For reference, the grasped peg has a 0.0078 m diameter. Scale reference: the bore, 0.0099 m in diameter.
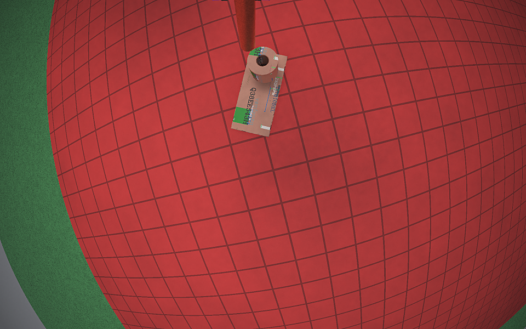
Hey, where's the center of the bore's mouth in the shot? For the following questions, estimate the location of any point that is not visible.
[262, 60]
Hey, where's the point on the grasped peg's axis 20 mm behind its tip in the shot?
[246, 26]
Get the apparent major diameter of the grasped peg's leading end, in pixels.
13 px
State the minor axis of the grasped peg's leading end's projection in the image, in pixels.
11 px
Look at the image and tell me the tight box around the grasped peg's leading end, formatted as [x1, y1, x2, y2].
[241, 40, 254, 51]
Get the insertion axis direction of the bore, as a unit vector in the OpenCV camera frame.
[0.07, -0.12, 0.99]
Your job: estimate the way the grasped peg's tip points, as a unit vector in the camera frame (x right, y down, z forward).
[-0.03, -0.06, 1.00]
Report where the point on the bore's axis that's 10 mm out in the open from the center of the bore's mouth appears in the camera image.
[261, 56]
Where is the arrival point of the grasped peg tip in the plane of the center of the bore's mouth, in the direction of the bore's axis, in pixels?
[258, 76]
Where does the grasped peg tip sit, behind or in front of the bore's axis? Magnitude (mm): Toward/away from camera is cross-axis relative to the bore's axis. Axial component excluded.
In front, 12.2 mm
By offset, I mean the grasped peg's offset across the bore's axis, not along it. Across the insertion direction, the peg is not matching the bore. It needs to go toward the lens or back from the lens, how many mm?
Back from the lens, 12.2 mm.
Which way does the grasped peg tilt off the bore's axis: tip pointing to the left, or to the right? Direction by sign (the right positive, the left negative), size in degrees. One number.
-6.5
